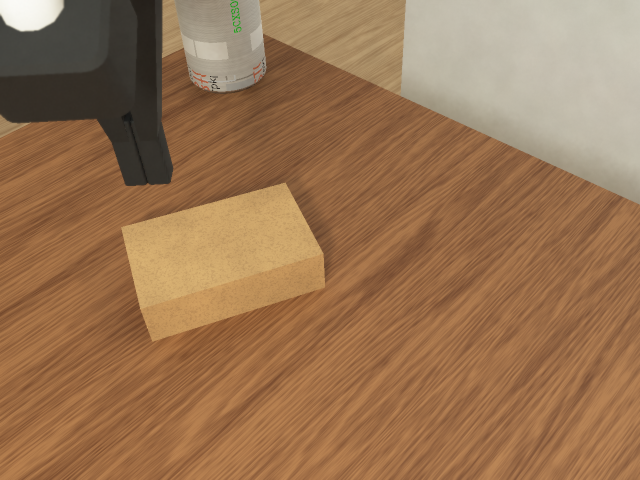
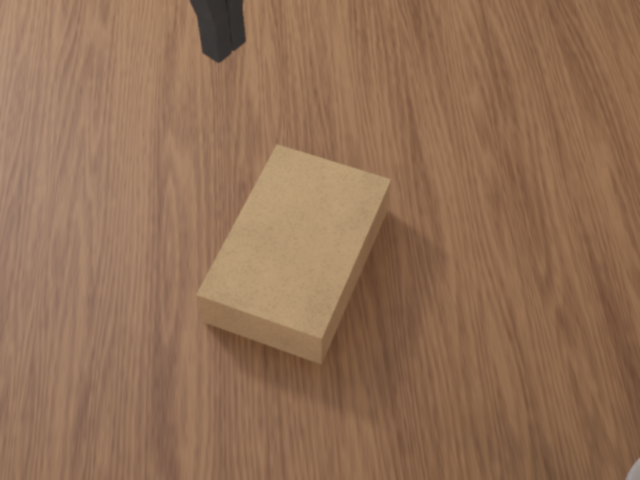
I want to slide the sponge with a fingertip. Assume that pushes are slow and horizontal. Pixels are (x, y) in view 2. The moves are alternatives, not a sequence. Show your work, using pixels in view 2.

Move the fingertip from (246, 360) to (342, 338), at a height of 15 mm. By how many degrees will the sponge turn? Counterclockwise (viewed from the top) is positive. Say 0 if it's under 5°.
Center of mass: (298, 249)
Looking along the push, its line passes 58 mm right of the center of mass.
Pushing on the right turns it counterclockwise.
Answer: 22

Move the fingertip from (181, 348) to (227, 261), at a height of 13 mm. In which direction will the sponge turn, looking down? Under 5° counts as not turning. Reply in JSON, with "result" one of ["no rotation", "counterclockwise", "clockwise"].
Center of mass: (298, 249)
Looking along the push, its line passes 33 mm left of the center of mass.
Pushing on the left turns it clockwise.
Answer: {"result": "clockwise"}

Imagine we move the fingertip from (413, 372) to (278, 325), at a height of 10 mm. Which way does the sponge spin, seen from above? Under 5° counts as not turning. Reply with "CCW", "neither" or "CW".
Center of mass: (298, 249)
Looking along the push, its line passes 44 mm left of the center of mass.
Pushing on the left turns it clockwise.
Answer: CW

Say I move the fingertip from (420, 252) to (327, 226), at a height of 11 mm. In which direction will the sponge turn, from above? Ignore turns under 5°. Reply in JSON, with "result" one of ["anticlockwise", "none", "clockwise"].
Center of mass: (298, 249)
Looking along the push, its line passes 21 mm right of the center of mass.
Pushing on the right turns it counterclockwise.
Answer: {"result": "anticlockwise"}

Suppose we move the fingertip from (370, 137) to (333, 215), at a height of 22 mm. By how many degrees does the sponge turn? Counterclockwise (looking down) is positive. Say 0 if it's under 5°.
Center of mass: (298, 249)
Looking along the push, its line passes 12 mm left of the center of mass.
Pushing on the left turns it clockwise.
Answer: -10

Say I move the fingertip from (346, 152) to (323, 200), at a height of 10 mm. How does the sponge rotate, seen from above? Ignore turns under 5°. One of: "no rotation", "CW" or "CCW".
Center of mass: (298, 249)
The line of the push goes through the center of mass.
That leaves almost no lever to turn it.
Answer: no rotation
